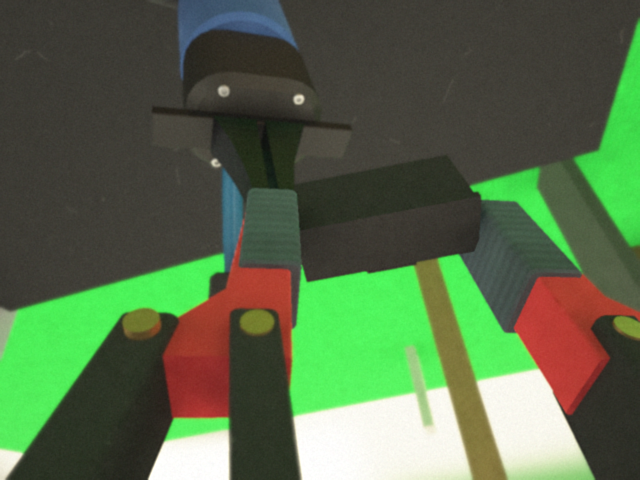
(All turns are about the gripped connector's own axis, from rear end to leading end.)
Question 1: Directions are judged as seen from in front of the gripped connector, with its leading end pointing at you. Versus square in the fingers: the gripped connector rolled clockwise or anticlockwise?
clockwise
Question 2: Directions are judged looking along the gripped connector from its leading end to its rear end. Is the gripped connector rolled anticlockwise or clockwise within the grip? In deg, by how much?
clockwise, 15.6 degrees
